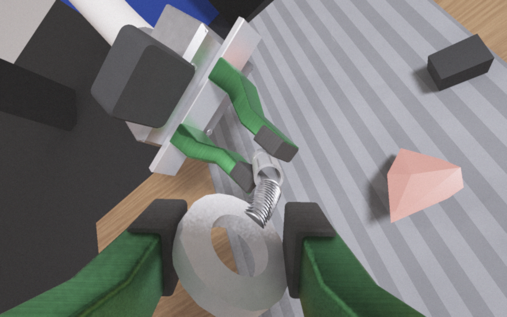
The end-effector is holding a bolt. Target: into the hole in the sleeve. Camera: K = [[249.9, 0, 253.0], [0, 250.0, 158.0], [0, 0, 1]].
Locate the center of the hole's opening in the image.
[268, 177]
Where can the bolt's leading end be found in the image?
[269, 190]
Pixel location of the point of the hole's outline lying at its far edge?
[271, 188]
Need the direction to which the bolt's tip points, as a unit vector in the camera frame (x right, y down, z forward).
[0.31, -0.32, 0.89]
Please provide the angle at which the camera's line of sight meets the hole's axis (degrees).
21.8
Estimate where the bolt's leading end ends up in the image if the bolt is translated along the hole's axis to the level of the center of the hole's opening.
[265, 176]
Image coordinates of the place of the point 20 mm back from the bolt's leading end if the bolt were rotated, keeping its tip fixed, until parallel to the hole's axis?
[276, 217]
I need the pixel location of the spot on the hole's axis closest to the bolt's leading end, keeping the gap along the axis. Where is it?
[272, 191]
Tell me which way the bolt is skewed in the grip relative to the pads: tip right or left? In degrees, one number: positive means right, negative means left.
18.5
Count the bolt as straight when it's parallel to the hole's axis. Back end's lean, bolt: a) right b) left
b
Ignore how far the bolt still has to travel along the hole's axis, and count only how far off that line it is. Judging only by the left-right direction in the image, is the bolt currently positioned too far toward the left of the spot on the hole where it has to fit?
Yes
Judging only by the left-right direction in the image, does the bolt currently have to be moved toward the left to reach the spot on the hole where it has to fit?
No
